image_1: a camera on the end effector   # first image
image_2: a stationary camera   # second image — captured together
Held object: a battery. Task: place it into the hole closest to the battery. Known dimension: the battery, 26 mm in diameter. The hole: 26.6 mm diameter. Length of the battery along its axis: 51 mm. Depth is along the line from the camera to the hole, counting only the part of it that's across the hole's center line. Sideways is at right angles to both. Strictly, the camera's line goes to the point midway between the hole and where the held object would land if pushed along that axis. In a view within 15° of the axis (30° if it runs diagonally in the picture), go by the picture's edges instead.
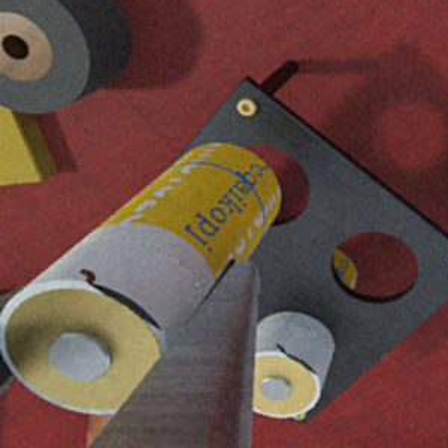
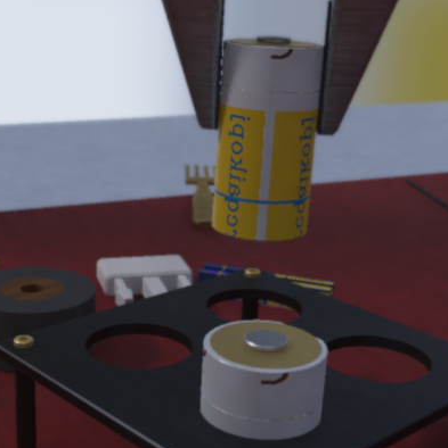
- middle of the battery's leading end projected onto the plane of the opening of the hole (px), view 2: (254, 292)

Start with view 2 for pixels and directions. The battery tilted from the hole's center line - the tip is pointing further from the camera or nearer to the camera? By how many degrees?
nearer, 2 deg
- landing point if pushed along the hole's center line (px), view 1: (258, 155)

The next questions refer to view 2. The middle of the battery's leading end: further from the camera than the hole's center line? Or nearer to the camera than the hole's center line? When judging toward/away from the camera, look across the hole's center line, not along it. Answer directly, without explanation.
further

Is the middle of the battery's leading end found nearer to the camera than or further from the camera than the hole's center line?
further
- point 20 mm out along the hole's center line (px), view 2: (259, 237)
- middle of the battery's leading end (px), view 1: (227, 191)
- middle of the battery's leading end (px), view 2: (258, 228)
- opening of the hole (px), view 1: (263, 187)
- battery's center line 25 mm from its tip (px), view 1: (171, 253)
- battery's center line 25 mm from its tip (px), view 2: (266, 138)
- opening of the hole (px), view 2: (254, 306)
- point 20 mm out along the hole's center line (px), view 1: (232, 228)

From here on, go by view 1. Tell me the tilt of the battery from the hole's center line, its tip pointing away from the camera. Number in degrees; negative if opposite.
+2
